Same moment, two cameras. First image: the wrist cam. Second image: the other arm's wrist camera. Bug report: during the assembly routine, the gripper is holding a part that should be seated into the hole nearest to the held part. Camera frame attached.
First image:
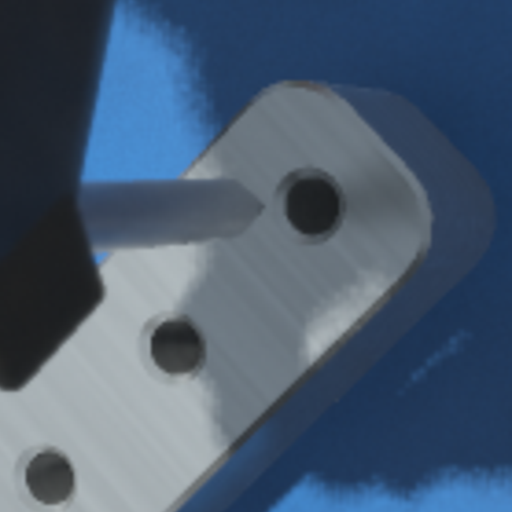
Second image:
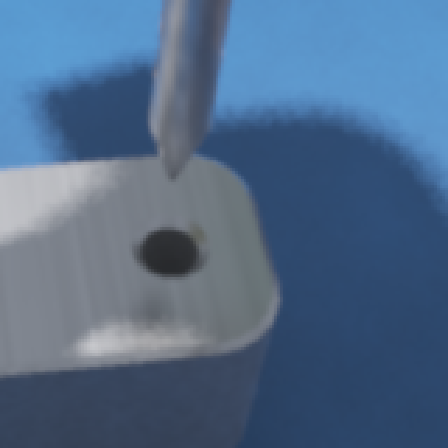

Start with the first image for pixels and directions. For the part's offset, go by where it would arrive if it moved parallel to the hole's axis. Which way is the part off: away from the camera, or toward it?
away

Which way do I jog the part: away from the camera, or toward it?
toward
